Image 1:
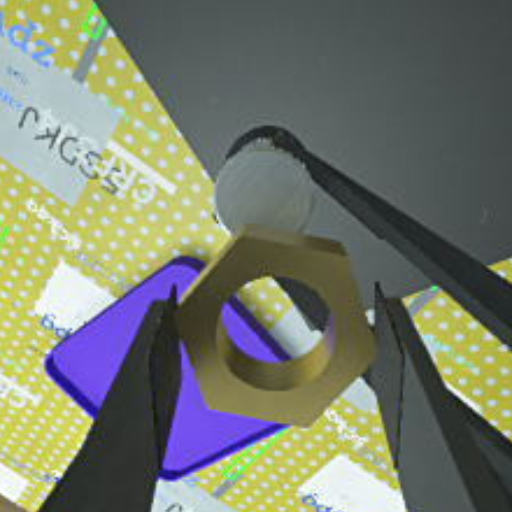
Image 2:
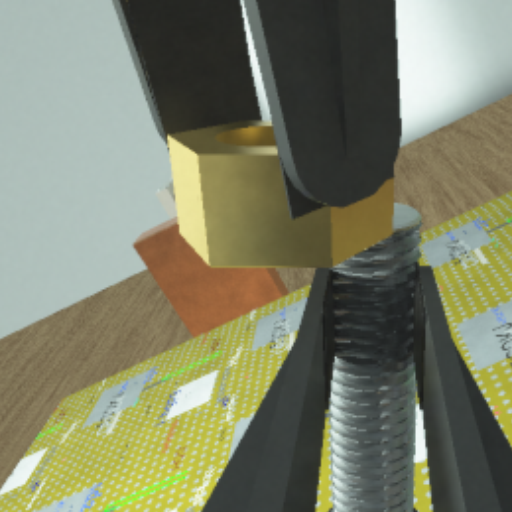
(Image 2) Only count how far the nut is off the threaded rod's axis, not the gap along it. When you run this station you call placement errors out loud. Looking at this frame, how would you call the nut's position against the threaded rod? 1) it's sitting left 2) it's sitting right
1
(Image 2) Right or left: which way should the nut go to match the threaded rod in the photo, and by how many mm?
Right, 19.2 mm
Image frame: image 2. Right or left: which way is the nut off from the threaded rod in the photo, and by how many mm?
Left, 19.2 mm
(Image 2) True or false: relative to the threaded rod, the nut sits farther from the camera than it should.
False
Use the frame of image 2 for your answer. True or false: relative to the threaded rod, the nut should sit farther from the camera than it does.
True
